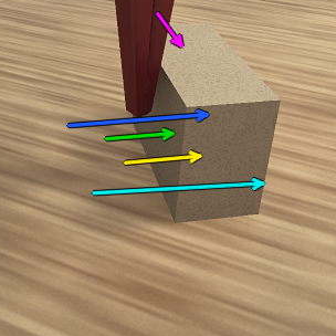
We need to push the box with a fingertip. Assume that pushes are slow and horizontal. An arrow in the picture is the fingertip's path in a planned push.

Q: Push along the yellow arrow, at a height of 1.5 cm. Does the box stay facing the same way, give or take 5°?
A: No.

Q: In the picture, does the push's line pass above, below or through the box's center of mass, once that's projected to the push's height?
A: Below it

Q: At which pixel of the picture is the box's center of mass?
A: [193, 112]

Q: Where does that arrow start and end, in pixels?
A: From [125, 162] to [199, 156]
